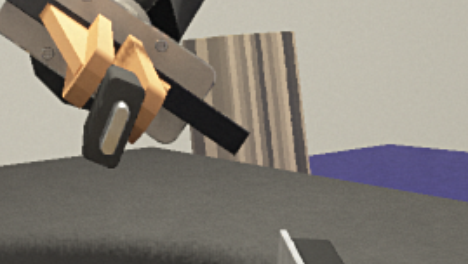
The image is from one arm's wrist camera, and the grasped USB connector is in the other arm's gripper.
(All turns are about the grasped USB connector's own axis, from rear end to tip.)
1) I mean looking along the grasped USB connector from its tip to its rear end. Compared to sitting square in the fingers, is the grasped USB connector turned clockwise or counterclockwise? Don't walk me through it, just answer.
Counterclockwise
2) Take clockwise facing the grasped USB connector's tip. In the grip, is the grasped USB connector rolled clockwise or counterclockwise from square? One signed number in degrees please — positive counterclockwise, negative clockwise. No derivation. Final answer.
12
